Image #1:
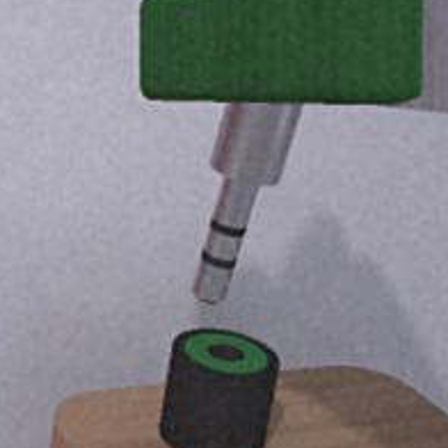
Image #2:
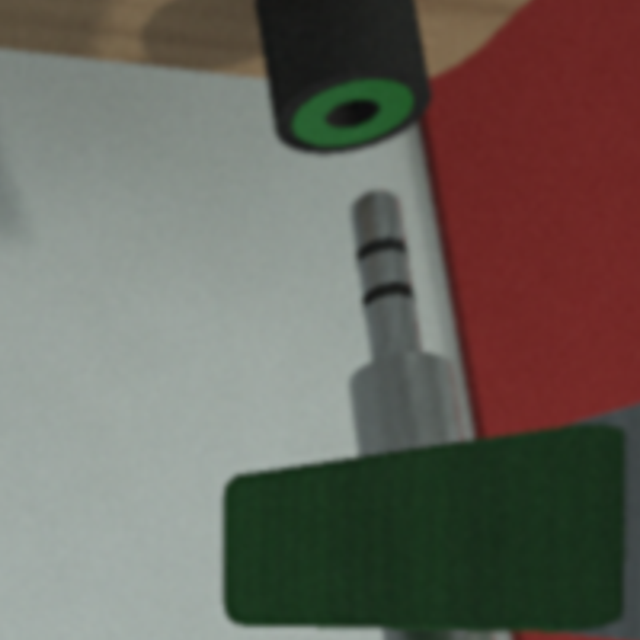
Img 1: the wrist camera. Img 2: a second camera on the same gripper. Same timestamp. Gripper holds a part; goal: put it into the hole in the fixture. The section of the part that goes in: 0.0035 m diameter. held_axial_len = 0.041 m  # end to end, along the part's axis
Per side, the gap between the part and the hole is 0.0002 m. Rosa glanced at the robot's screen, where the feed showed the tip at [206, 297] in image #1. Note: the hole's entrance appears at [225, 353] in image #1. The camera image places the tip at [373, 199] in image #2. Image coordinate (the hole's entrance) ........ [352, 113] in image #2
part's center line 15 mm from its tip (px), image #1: [247, 161]
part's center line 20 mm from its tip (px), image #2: [411, 457]
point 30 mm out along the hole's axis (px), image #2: [421, 522]
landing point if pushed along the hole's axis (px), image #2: [362, 131]
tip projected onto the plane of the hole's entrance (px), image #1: [198, 345]
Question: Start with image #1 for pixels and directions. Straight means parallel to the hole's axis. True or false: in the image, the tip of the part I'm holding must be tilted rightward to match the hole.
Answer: True
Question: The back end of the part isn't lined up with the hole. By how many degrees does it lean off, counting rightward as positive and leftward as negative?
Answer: +6°
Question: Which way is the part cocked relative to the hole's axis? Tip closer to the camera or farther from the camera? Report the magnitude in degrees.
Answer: 1° farther
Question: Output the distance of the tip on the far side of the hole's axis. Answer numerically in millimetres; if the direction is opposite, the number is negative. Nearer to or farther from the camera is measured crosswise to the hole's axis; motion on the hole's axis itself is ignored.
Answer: 0.5
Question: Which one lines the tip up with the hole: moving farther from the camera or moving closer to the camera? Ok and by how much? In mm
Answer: 0.5 mm closer
